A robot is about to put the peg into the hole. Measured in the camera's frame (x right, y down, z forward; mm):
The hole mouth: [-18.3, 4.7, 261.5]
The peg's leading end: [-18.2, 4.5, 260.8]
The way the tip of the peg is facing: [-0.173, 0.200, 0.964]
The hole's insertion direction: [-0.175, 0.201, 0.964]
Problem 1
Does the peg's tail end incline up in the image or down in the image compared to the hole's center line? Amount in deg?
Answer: 0°
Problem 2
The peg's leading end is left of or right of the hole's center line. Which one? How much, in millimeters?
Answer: 0.0 mm
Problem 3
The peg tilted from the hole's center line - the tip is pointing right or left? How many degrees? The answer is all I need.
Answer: 0°
